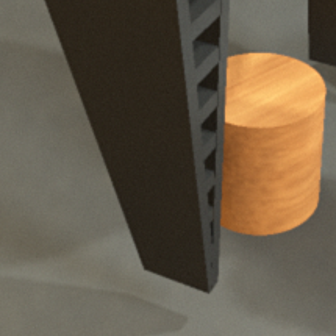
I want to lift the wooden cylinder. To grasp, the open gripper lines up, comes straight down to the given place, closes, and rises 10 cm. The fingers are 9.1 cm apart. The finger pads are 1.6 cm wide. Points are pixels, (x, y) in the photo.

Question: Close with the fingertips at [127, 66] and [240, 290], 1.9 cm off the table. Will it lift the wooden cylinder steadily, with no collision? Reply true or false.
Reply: false
